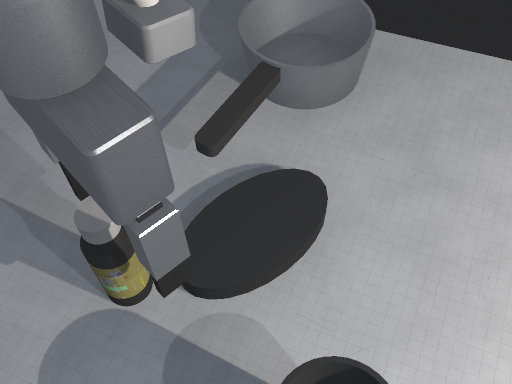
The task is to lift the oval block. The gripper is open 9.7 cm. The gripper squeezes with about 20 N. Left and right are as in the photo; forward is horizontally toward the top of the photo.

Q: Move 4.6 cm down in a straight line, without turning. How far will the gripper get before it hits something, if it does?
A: All the way
